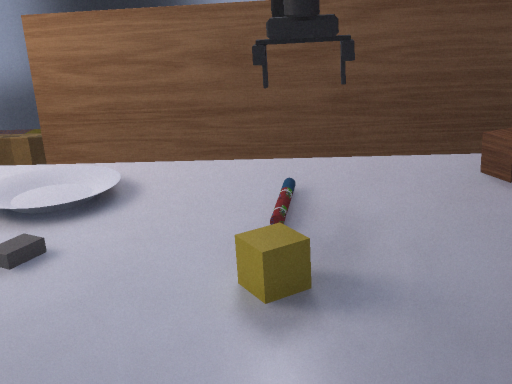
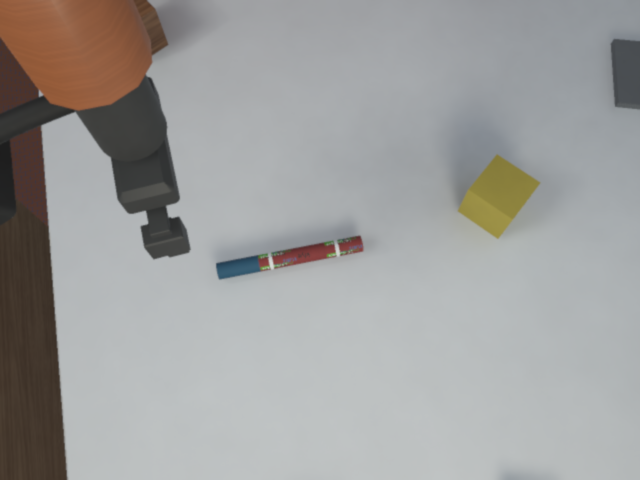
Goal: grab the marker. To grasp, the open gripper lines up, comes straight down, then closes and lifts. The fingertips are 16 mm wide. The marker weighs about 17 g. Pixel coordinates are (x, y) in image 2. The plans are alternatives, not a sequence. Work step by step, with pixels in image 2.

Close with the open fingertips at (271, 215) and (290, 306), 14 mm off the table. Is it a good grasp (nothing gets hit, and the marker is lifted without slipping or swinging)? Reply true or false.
Way in: clear.
The fingers overlap it by 2 mm from their tips.
They meet a corner or a slope.
That's too steep for friction to hold.
Answer: false

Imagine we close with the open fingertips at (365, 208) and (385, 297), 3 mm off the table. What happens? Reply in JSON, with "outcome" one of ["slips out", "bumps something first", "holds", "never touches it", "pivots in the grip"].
Way in: clear.
Between the pads: nothing. They close 4 mm to the side of it.
Answer: {"outcome": "never touches it"}

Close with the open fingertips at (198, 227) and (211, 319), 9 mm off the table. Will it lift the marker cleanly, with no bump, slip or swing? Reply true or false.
Way in: clear.
Between the pads: nothing. They close 4 mm to the side of it.
Answer: false
